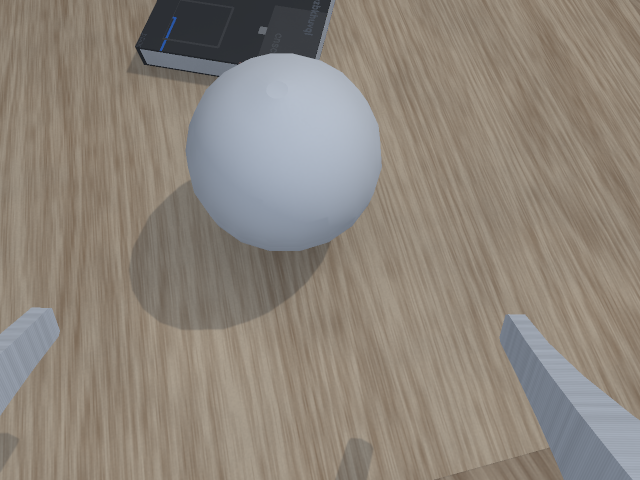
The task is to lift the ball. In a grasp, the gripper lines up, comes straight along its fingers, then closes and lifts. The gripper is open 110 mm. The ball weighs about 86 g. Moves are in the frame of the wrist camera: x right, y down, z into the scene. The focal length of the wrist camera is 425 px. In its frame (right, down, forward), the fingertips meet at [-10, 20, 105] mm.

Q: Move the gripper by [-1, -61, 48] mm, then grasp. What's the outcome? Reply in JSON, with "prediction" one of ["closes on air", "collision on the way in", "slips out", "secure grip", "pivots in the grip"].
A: {"prediction": "secure grip"}

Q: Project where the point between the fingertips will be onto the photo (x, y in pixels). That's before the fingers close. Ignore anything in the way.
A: [289, 126]

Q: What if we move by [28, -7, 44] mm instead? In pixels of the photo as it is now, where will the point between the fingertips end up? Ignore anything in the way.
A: [370, 277]
